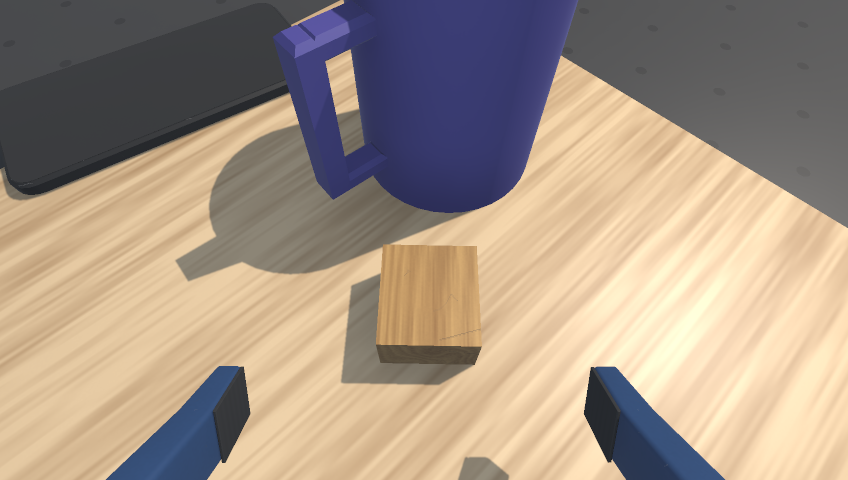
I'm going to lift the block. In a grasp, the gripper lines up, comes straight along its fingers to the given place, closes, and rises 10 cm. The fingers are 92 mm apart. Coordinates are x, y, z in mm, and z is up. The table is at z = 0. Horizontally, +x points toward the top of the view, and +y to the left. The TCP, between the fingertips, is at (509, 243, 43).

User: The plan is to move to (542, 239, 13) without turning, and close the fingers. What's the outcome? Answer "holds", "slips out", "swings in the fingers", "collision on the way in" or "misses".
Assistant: holds
